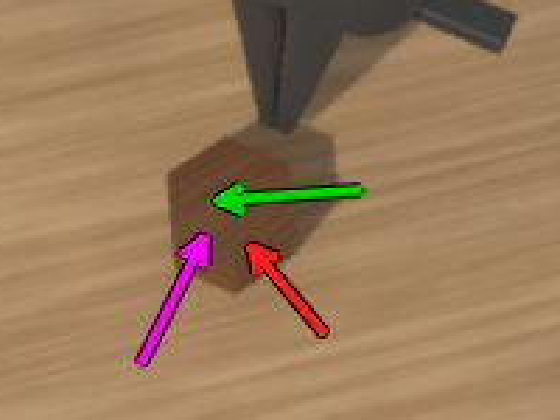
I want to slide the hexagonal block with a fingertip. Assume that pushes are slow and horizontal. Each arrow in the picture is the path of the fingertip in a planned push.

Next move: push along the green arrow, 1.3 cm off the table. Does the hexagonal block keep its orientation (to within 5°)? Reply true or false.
false
